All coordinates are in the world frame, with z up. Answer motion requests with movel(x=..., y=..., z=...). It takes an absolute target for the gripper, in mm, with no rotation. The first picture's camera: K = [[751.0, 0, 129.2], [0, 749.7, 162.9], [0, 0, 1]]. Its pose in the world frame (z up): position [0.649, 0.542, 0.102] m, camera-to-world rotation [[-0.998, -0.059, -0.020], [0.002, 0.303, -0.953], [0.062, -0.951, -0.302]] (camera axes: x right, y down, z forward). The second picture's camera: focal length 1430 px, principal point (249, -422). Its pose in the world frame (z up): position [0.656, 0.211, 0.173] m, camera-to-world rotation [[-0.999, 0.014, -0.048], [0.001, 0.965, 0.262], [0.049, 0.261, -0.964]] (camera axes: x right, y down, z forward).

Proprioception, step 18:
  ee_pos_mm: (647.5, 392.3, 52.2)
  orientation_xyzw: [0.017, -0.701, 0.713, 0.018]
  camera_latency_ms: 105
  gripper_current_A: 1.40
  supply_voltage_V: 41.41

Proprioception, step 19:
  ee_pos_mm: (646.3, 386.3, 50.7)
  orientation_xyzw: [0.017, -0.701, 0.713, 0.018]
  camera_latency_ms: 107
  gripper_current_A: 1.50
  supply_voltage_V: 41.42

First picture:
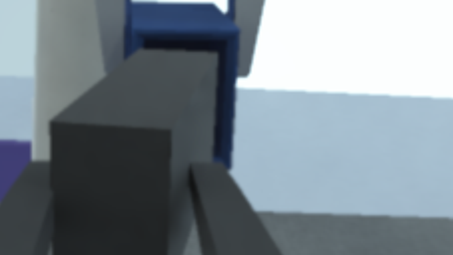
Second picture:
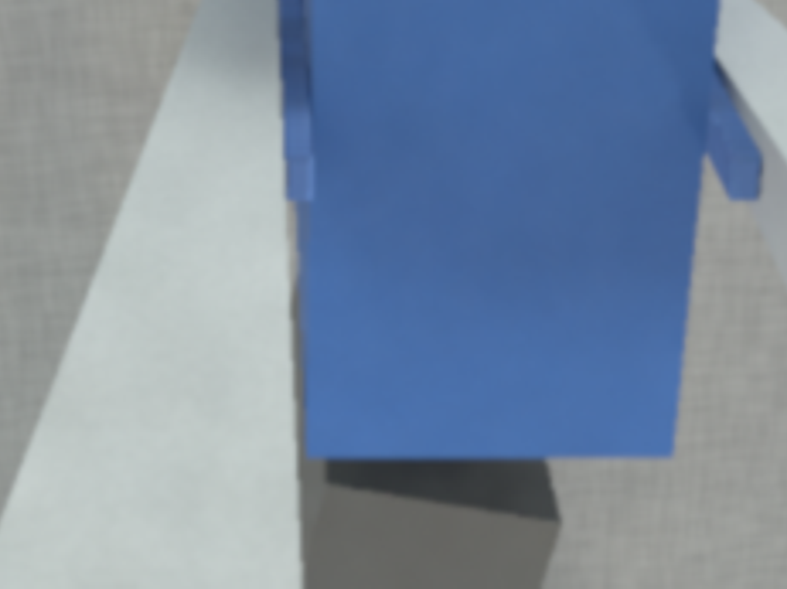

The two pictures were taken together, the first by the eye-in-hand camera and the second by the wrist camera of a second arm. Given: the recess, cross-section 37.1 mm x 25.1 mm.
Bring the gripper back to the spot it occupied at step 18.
movel(x=647.5, y=392.3, z=52.2)
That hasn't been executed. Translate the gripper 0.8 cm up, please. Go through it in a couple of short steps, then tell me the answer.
Now at (646.3, 386.3, 50.7)
Move by (0.0, 0.0, 8.0)
x: 646.3 + 0.0 = 646.3
y: 386.3 + 0.0 = 386.3
z: 50.7 + 8.0 = 58.7
Answer: movel(x=646.3, y=386.3, z=58.7)
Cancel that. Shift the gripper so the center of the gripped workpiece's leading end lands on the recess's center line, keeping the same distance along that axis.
movel(x=643.4, y=386.3, z=50.7)
